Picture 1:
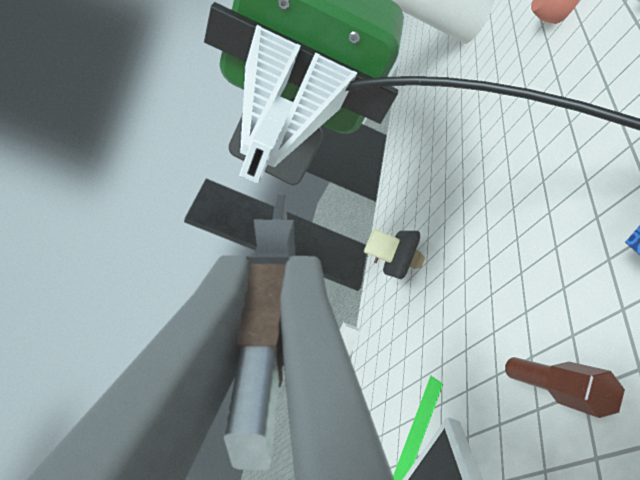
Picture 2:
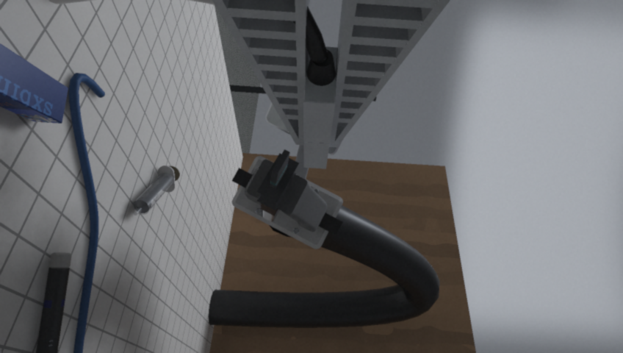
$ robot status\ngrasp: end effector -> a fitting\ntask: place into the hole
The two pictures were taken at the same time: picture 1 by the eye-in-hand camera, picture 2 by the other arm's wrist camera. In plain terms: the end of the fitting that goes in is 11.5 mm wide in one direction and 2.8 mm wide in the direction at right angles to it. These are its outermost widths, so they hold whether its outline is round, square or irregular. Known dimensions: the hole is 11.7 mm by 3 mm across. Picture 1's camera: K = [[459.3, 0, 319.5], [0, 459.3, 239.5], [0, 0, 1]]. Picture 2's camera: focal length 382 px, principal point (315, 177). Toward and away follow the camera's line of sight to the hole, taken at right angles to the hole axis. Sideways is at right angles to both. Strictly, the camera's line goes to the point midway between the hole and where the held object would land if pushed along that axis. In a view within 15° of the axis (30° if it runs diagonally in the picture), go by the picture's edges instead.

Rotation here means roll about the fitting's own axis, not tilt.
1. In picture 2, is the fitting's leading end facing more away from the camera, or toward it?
Toward

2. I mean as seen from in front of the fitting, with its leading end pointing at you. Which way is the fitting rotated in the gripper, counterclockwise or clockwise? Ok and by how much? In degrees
0.0 degrees

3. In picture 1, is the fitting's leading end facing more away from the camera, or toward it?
Away
